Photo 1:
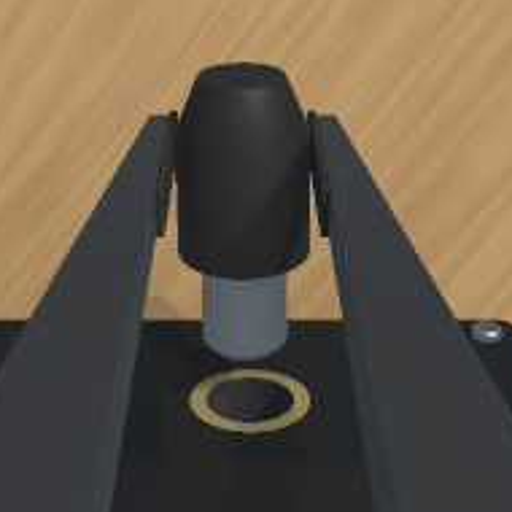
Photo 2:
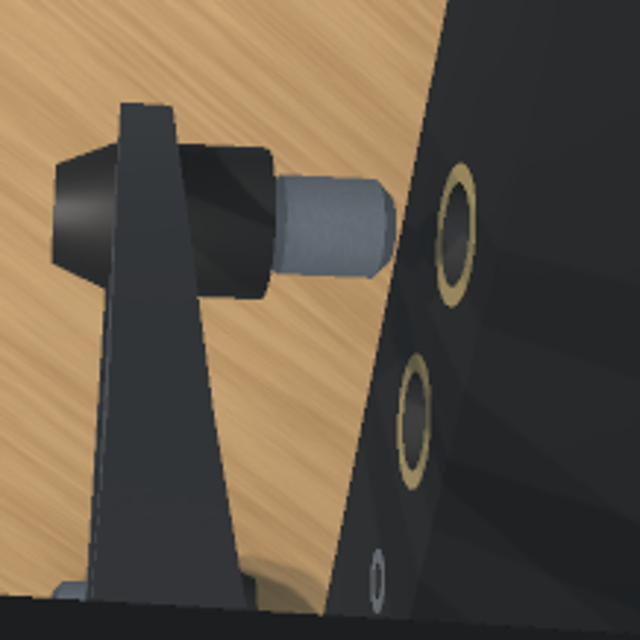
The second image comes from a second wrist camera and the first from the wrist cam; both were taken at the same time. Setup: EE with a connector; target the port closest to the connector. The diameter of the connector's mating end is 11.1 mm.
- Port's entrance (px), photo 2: [455, 234]
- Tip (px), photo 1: [245, 345]
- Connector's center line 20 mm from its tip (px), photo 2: [209, 220]
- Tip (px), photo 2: [387, 229]
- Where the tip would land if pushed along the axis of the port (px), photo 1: [245, 395]
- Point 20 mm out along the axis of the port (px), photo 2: [276, 219]
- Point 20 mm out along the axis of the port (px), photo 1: [250, 259]
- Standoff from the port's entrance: 7.3 mm
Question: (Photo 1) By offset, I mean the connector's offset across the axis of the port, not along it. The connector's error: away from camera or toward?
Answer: Away from the camera.
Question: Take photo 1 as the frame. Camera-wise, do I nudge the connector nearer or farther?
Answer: nearer
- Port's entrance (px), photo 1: [249, 399]
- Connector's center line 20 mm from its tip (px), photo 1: [243, 206]
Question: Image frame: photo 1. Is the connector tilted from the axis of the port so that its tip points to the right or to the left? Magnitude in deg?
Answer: Right, 1°
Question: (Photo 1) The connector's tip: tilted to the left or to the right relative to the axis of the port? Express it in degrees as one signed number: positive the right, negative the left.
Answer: +1
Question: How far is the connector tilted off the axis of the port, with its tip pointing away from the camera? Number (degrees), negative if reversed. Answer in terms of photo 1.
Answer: +3
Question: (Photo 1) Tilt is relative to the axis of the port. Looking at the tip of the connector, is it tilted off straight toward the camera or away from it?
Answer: Away
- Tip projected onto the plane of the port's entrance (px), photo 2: [452, 234]
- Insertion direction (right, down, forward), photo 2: [1.00, 0.09, 0.01]
